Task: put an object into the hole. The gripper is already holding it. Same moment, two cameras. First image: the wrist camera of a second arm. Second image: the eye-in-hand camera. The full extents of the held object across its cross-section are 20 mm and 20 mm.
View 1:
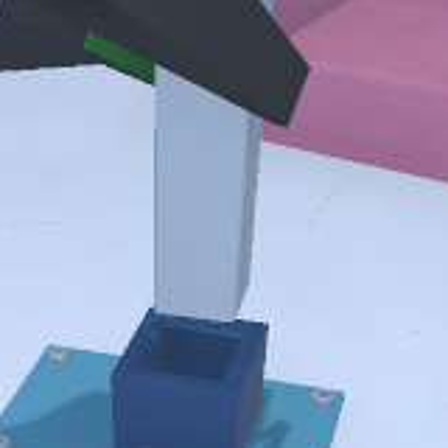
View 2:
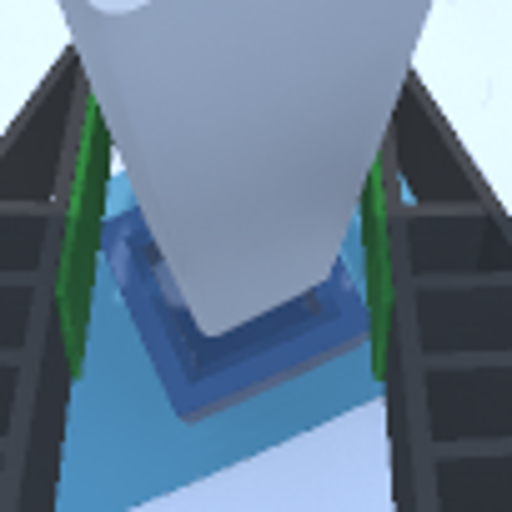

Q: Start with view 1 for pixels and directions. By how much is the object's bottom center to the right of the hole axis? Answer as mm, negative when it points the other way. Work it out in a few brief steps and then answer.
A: Bottom at (202, 296), hole at (191, 347)
Gap along the axis ≈ 14.4 mm
Pushed straight in, it lands at (200, 345)
Its miss has a component of 8.7 px to the right
Scale that way ≈ 3.91 px/mm
Offset = 8.7 / 3.91 = 2.2 mm
Answer: 2.2
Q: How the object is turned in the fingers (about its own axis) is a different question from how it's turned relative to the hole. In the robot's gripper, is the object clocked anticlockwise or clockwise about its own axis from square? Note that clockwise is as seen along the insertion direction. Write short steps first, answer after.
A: Across its bottom, its midline runs from (163, 291) to (242, 301)
Square in the fingers, that would run from (172, 282) to (234, 310)
So it's rolled about 27° anticlockwise
Answer: Anticlockwise
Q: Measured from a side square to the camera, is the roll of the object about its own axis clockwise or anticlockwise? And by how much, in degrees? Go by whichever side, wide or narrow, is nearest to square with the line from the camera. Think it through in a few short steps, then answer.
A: Across its bottom, its midline runs from (163, 291) to (242, 301)
Square to the camera, that would run from (161, 295) to (243, 296)
So it's rolled about 12° clockwise
Answer: 12° clockwise
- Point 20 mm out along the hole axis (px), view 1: (193, 277)
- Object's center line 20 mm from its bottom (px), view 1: (205, 220)
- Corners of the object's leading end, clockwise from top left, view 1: (173, 271), (250, 280), (234, 323), (152, 312)
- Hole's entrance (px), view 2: (231, 277)
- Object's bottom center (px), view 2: (237, 247)
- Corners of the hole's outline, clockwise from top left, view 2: (139, 243), (264, 188), (324, 309), (196, 367)
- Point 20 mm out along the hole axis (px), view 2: (227, 253)
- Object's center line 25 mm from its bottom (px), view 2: (235, 209)
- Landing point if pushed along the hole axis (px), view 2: (239, 264)
